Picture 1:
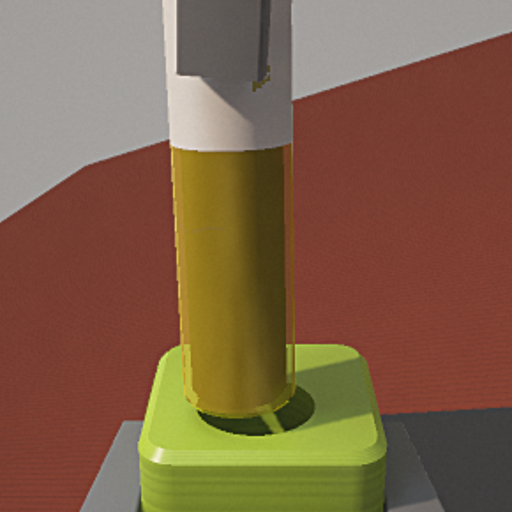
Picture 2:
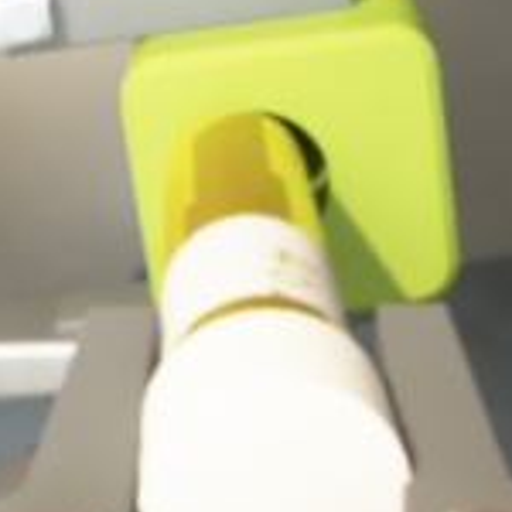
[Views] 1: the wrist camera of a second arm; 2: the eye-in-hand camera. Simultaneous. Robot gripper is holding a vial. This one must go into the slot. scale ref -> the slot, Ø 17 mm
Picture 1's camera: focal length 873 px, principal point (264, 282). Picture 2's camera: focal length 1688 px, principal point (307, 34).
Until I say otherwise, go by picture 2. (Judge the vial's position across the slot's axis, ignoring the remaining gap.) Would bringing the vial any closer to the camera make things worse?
Yes

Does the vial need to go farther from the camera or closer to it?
Farther from the camera, by 1.8 mm.

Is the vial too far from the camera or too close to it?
Too close to the camera, by 1.8 mm.

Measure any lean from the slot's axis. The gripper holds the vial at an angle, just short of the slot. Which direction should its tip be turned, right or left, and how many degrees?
Right, 3 degrees

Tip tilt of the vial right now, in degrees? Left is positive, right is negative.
+3°

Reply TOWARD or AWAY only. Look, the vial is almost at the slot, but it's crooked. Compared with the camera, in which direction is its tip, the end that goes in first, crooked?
AWAY

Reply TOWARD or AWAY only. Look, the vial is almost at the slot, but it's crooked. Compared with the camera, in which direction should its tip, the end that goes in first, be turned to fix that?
TOWARD

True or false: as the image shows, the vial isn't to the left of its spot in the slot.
False

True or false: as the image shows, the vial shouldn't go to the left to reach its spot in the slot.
True

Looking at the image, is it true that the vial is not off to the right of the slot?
Yes
